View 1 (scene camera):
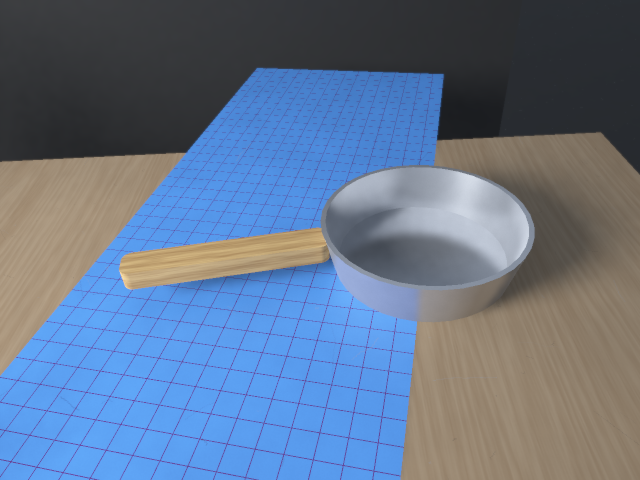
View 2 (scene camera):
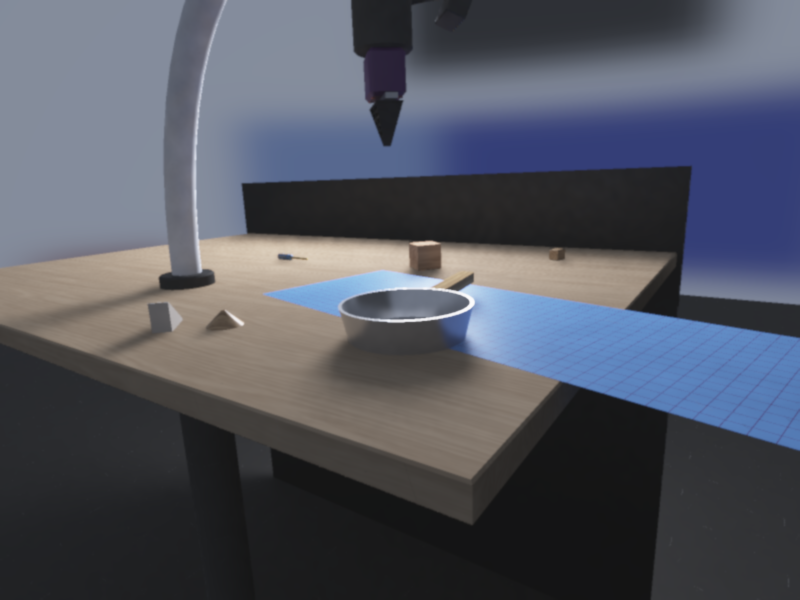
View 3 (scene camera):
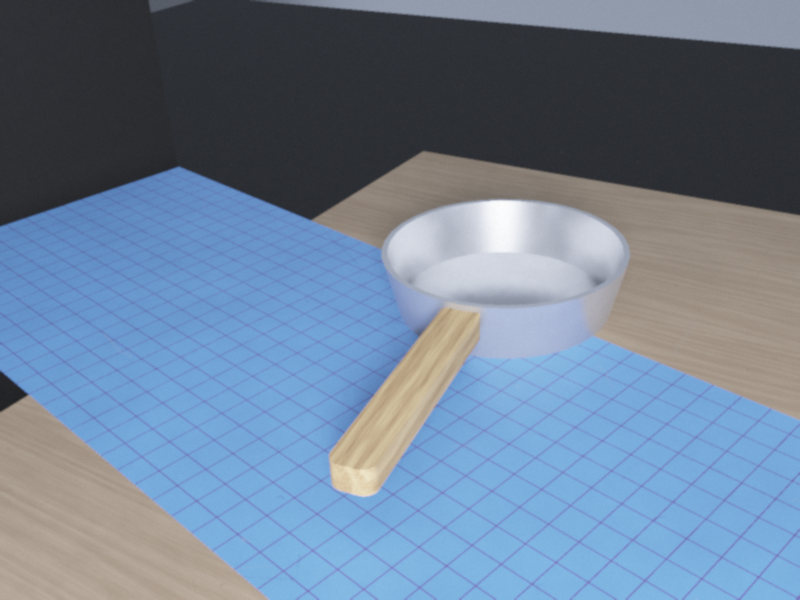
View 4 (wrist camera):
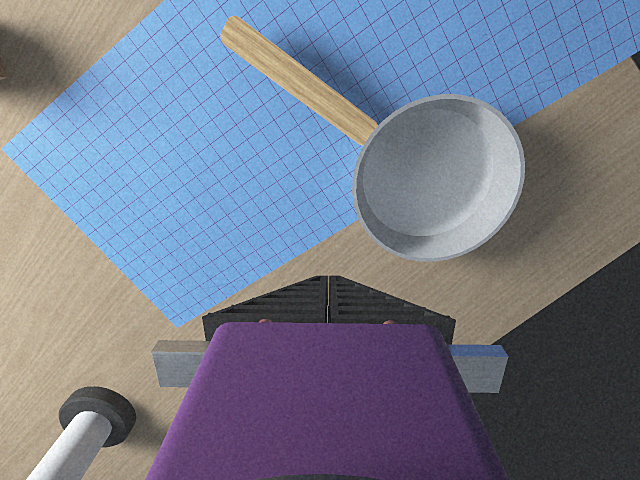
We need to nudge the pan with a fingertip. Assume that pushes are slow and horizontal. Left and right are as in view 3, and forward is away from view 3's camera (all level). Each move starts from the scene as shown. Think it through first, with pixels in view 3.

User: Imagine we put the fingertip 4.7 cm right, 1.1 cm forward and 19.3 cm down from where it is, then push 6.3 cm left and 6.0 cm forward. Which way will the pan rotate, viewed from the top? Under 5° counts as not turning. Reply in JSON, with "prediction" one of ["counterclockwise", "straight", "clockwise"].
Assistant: Center of mass: (497, 292)
Path: (641, 353) to (510, 302)
Looking along the push, its line passes 0.2 cm left of the center of mass.
That leaves almost no lever to turn it.
Answer: {"prediction": "straight"}

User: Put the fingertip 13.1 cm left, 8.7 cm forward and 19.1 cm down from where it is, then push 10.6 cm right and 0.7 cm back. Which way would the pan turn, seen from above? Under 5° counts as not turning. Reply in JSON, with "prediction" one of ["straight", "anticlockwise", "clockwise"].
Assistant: Center of mass: (497, 292)
Path: (316, 295) to (492, 293)
The line of the push goes through the center of mass.
That leaves almost no lever to turn it.
Answer: {"prediction": "straight"}
